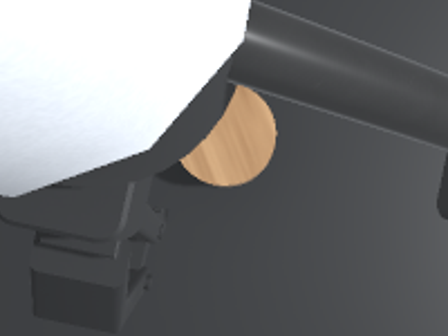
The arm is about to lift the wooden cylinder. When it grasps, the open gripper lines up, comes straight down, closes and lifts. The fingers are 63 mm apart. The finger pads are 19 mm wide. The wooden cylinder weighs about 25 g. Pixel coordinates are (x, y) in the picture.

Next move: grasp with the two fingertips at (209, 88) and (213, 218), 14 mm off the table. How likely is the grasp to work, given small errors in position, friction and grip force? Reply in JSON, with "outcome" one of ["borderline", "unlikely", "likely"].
{"outcome": "borderline"}
